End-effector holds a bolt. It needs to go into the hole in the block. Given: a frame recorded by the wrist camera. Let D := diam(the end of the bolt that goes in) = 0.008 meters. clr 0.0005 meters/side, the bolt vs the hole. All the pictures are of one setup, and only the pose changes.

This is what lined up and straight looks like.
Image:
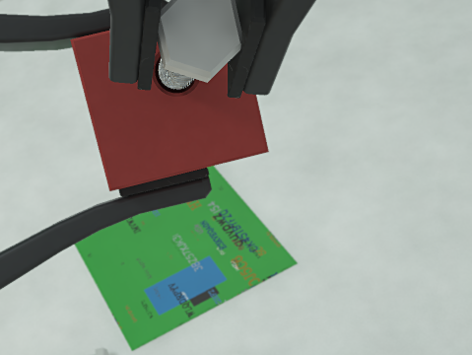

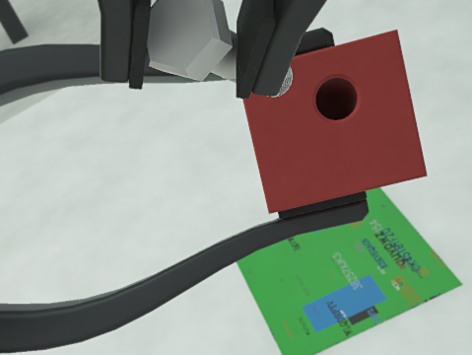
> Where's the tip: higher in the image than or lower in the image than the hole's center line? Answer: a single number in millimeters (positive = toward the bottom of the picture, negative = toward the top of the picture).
-3.2

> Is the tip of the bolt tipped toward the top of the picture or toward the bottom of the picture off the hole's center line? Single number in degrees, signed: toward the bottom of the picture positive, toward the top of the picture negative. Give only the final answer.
+2

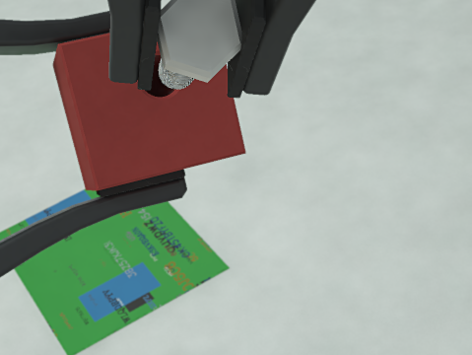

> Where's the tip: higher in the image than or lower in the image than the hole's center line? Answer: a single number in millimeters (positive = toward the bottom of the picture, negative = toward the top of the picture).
+0.1

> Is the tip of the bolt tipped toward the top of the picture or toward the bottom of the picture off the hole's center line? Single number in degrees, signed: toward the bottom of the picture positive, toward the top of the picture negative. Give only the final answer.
-1

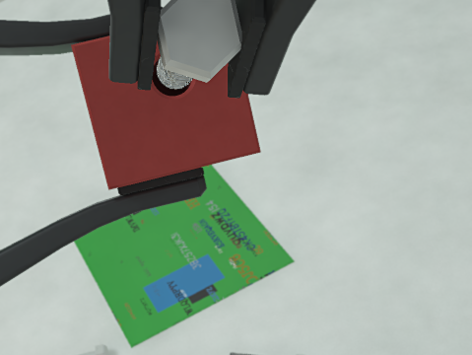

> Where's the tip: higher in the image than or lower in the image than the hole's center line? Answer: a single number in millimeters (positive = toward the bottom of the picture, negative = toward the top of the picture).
+0.1

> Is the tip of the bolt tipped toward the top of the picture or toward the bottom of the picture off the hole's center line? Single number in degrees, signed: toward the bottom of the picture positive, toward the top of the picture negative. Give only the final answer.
0

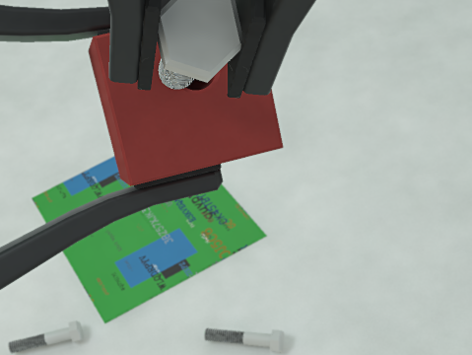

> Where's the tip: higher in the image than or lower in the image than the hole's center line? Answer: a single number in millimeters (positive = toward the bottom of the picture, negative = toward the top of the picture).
+0.8

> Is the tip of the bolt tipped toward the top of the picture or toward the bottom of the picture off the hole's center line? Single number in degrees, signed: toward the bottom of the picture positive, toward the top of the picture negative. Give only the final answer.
+3

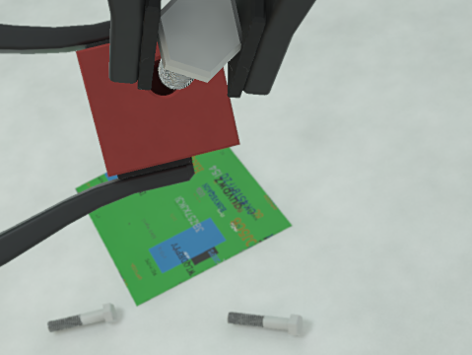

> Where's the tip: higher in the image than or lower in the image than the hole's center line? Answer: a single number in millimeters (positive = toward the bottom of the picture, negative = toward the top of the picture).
+0.7

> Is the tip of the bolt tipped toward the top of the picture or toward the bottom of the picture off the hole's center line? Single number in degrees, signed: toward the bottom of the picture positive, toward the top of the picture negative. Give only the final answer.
+3

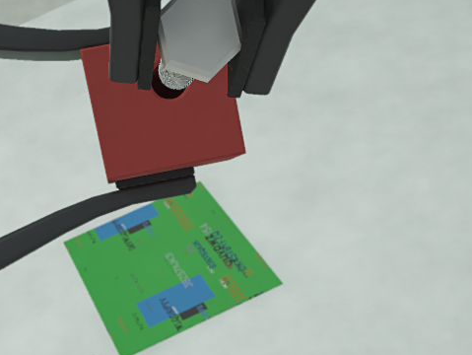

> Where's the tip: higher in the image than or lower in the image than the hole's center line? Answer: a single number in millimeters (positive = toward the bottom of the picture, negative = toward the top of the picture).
+2.5

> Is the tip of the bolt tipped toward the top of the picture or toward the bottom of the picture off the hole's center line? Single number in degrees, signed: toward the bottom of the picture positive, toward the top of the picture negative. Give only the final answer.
-2

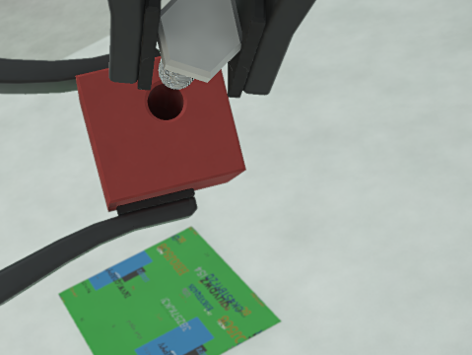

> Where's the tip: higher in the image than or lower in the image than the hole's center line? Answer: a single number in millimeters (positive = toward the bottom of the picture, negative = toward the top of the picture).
-0.4

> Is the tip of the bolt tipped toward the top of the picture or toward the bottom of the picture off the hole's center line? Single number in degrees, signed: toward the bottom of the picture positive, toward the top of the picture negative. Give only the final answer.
-7
